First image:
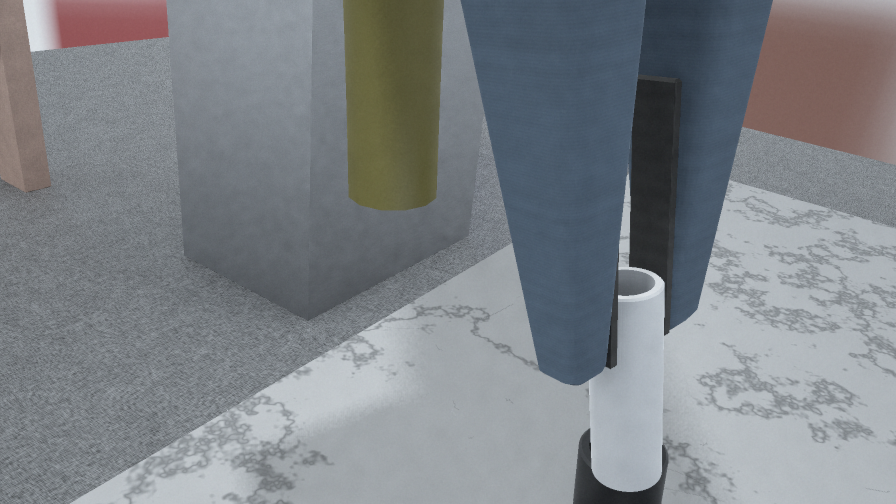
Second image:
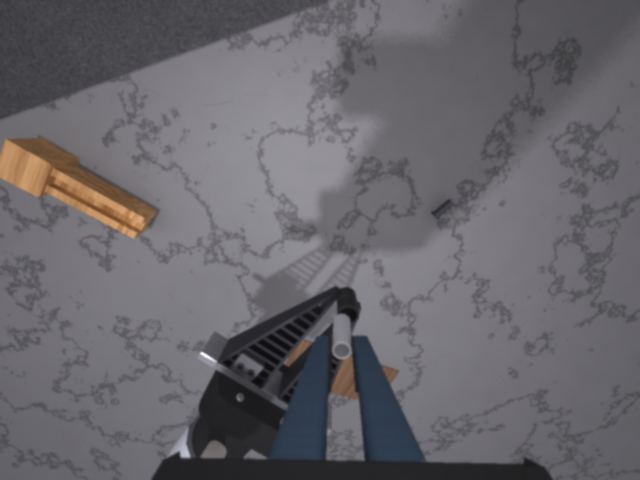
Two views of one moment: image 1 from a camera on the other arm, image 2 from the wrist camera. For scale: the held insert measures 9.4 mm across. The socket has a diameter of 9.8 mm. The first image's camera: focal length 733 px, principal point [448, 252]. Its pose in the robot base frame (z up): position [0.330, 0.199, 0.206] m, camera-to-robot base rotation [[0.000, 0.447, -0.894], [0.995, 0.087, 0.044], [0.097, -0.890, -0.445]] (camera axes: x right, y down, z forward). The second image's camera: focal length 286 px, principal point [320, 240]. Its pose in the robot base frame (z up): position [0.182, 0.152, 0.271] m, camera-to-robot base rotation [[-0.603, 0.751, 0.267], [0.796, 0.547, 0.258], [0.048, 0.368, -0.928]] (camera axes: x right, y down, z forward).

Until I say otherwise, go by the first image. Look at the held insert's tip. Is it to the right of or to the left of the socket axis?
Right
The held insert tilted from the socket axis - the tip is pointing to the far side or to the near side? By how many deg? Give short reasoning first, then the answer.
If it were straight, the held insert would be seen about 49° from end-on
It's seen about 50° from end-on
Its rear end leans 50 - 49 = 1° to the far side, so its tip points to the near side
=> 1° to the near side
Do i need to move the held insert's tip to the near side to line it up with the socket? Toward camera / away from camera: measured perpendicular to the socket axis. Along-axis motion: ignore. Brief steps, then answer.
The first image: tip at [626, 467], socket at [623, 448]
The second image: tip at [341, 321], socket at [348, 315]
Let g be the gap along the axis, d the offset away from the first image's camera, and s the offset to the right in the first image
s ≈ 0.7 mm
In the first image it looks -2.5 mm out along the axis: 0.77 g + 0.64 d = -2.5
In the second image it looks -4.2 mm across the axis (right is positive): 0.88 d + 0.47 s = -4.2
Solving: g = 1.0 mm, d = -5.1 mm
=> No
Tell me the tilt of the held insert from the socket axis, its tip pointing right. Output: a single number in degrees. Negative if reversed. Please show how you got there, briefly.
Tip at [626, 467]
20 mm back along its center line: [625, 342]
If it were straight, that would be at [643, 346]
The difference has a component of 18.5 px left
At about 8.18 px/mm, that's 18.5 / 8.18 = 2.3 mm
Its rear end leans asin(2.3 / 20) = 7° that way, so its tip points right
=> 7
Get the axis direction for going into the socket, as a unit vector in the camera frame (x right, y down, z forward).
[0.00, 0.90, 0.44]
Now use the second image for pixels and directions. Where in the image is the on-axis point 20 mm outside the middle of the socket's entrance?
[351, 337]
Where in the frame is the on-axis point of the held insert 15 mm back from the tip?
[341, 335]
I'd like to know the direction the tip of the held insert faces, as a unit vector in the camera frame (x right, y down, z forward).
[0.08, -0.21, 0.97]
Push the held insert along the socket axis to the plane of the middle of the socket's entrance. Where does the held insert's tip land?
[341, 320]
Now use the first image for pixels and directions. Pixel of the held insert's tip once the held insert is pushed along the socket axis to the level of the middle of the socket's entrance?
[625, 473]
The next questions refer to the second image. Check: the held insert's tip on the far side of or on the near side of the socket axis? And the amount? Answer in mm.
3.1 mm to the far side
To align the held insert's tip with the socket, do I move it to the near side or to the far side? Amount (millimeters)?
3.1 mm to the near side
